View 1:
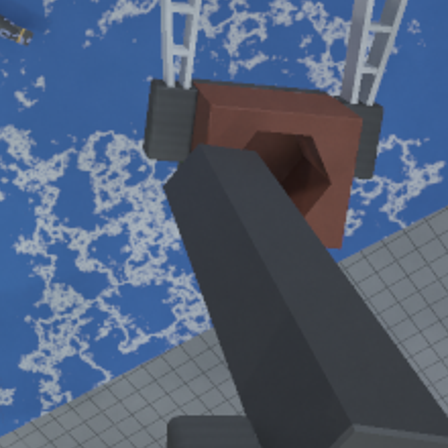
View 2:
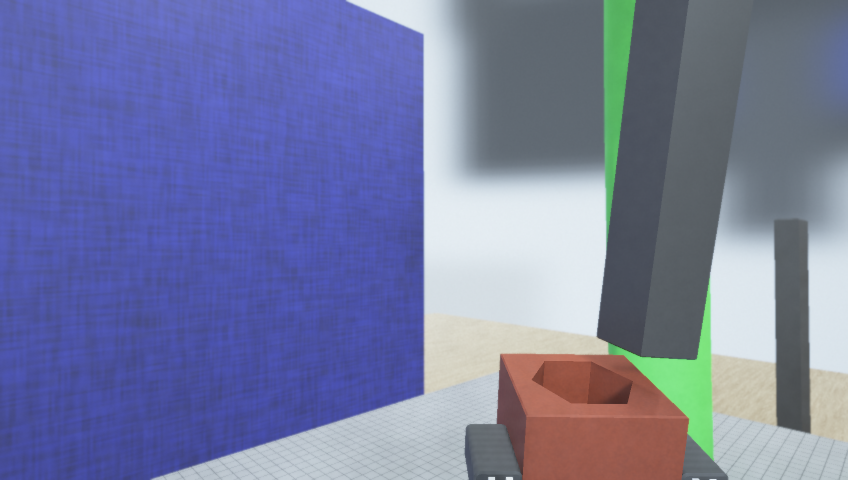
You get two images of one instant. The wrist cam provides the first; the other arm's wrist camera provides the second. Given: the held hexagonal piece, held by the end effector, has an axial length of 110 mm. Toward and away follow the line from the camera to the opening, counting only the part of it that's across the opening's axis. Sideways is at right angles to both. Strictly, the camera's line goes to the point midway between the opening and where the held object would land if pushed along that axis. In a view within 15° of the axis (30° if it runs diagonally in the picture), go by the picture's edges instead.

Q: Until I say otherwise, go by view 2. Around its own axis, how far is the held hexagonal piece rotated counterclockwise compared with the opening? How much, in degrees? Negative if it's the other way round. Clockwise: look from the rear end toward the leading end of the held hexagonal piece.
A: -2
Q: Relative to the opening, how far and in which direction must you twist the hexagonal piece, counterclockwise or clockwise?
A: Twist it 2° counterclockwise.
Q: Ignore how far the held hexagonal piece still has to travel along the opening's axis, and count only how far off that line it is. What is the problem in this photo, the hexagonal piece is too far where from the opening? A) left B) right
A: B
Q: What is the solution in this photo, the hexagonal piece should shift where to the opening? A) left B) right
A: A
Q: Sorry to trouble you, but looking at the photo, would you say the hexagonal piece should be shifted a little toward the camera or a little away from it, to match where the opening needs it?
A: toward
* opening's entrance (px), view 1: [277, 178]
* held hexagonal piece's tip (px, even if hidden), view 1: [218, 193]
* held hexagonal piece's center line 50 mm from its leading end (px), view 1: [269, 291]
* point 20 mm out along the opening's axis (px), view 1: [302, 208]
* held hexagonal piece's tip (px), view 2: [646, 341]
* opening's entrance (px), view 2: [582, 380]
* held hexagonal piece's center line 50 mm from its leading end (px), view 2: [673, 145]
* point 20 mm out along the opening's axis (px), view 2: [588, 306]
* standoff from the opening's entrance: 10.5 mm
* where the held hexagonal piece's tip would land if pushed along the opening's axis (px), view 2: [642, 378]
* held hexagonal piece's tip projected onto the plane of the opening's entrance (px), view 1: [209, 178]
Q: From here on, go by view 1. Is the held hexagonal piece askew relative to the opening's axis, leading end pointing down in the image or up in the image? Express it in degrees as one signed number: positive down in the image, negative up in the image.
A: 0
